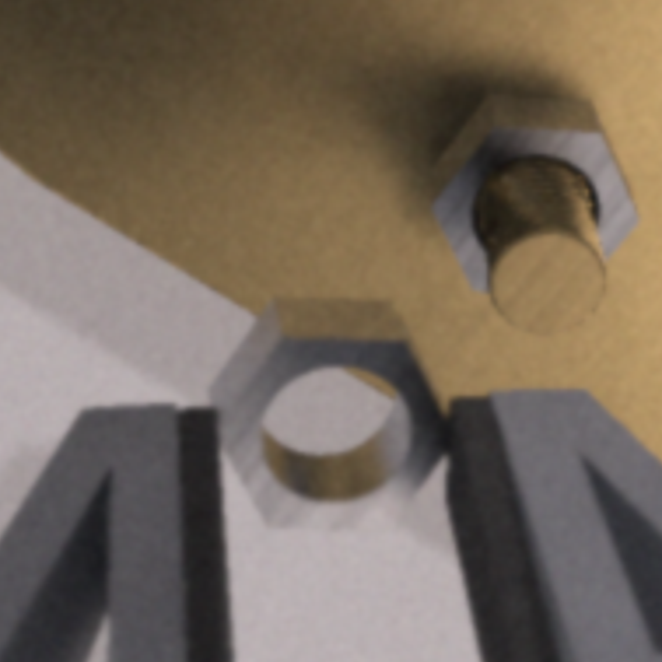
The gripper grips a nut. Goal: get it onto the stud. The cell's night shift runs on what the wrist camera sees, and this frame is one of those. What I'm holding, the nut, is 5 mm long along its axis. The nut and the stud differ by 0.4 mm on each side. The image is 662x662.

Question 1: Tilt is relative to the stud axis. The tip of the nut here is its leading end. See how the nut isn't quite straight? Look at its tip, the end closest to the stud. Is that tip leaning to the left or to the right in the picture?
Left

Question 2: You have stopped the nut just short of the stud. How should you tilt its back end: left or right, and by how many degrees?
Left, 6.8°

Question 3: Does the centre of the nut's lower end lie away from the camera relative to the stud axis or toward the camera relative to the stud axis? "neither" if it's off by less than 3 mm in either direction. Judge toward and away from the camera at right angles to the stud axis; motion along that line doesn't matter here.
neither

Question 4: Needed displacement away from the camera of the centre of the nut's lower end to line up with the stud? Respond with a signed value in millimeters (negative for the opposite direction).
0

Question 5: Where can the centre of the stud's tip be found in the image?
(548,284)

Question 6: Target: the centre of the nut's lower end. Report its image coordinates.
(324,389)

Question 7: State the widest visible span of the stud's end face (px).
118 px

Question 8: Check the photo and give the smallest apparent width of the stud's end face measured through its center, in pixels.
103 px

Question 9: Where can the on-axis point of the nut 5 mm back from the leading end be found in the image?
(335,435)

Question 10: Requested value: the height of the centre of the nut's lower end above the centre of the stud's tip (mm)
8 mm

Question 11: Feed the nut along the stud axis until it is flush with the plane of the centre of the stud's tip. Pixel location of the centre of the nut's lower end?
(326,310)
